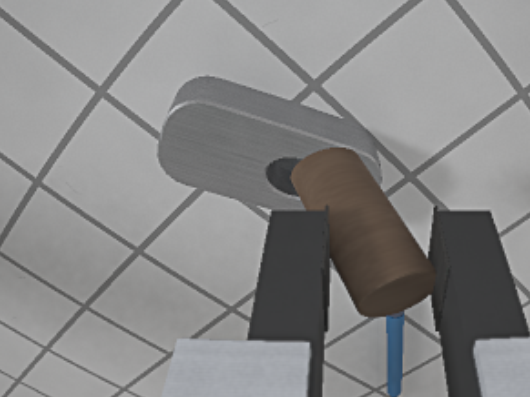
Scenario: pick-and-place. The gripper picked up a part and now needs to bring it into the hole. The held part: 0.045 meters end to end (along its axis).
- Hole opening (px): (296, 179)
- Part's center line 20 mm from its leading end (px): (354, 217)
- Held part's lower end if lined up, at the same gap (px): (296, 228)
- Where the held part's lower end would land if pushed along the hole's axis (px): (322, 123)
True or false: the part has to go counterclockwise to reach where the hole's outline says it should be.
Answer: False.
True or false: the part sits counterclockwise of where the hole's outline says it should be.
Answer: True.
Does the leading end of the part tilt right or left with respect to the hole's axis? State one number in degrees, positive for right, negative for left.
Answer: -18.1
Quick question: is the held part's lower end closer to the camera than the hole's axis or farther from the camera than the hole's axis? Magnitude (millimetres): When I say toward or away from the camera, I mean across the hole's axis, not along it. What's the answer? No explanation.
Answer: 20.9 mm closer
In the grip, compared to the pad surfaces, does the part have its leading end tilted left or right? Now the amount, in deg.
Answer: 22.6° left
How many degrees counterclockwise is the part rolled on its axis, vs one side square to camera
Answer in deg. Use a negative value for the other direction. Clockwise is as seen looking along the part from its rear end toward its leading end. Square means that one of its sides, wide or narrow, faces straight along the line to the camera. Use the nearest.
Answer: -22.8
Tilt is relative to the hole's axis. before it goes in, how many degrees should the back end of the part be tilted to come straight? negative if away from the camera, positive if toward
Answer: +5.7°
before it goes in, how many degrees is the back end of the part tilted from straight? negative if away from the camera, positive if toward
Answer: -5.7°
